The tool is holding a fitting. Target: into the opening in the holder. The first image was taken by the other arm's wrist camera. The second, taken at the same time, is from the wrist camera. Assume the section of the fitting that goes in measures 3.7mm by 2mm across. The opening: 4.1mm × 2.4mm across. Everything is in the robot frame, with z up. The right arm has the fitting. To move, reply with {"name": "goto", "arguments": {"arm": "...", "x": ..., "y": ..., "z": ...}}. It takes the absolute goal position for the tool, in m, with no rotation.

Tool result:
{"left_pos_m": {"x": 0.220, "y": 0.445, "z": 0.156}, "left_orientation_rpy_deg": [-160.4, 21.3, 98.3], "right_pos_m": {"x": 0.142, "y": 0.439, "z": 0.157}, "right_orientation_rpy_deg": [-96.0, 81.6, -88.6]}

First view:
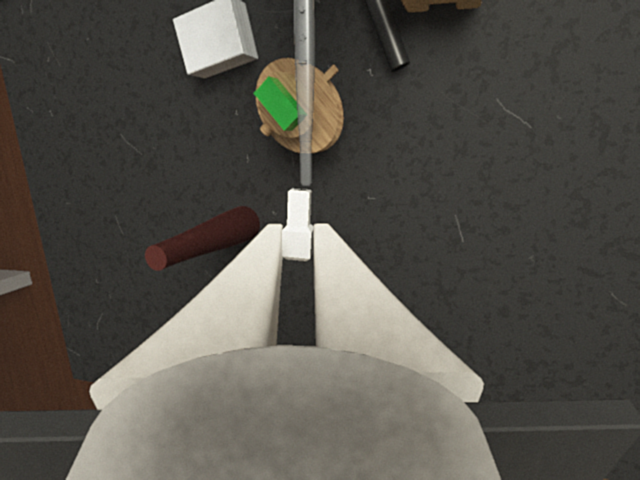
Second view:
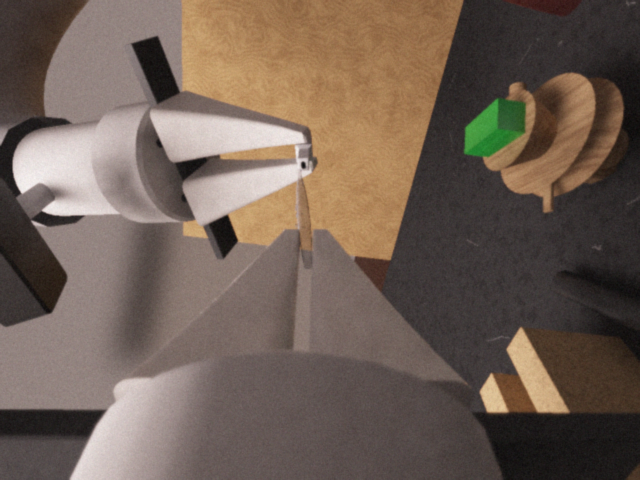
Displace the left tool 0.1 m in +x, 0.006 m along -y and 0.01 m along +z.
{"name": "goto", "arguments": {"arm": "left", "x": 0.320, "y": 0.439, "z": 0.166}}
